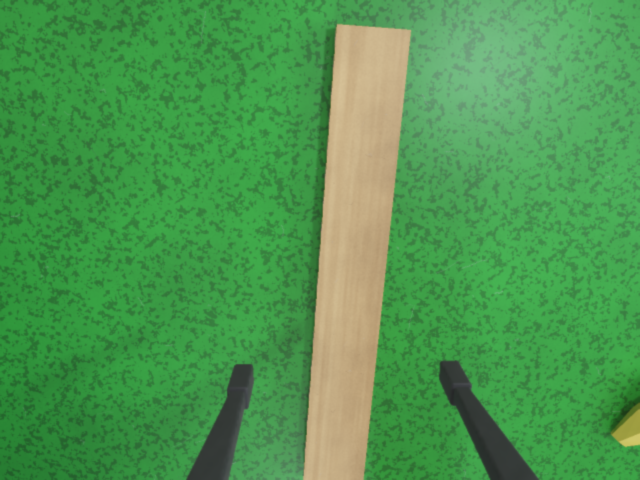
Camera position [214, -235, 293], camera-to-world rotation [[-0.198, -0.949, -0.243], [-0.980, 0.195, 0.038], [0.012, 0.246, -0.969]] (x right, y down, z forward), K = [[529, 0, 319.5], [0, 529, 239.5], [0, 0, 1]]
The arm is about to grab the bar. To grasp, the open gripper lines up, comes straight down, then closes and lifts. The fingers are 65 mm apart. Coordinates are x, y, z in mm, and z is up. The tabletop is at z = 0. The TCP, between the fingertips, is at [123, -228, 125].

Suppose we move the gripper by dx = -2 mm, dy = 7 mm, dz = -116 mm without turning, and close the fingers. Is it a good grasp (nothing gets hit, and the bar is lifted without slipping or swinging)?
No.

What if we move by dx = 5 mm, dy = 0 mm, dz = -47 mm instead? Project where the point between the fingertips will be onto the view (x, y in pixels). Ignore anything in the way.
[338, 309]

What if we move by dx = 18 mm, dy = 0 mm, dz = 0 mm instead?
[336, 325]

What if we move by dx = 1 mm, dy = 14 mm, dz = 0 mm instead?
[307, 376]
